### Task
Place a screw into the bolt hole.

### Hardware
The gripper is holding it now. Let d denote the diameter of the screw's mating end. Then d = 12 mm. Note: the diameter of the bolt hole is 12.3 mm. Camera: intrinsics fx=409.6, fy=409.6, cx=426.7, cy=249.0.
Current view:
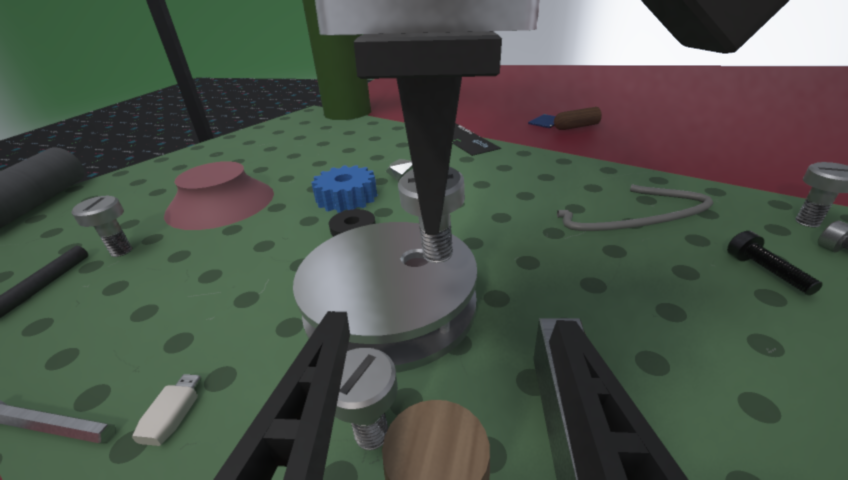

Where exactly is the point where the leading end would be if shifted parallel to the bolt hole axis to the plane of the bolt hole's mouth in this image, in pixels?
[439, 292]
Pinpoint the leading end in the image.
[438, 254]
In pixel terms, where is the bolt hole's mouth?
[416, 257]
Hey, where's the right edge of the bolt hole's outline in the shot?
[429, 256]
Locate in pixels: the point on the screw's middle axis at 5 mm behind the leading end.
[437, 243]
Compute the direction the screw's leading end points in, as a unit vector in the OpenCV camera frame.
[0.09, 0.78, 0.62]
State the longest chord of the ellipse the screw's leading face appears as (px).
29 px
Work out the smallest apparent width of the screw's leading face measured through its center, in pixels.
18 px
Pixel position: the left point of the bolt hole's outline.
[403, 258]
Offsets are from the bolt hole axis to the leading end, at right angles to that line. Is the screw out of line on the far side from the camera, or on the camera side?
On the camera side, 26 mm.
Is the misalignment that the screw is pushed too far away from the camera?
No
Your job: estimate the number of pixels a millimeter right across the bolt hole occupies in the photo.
2.1
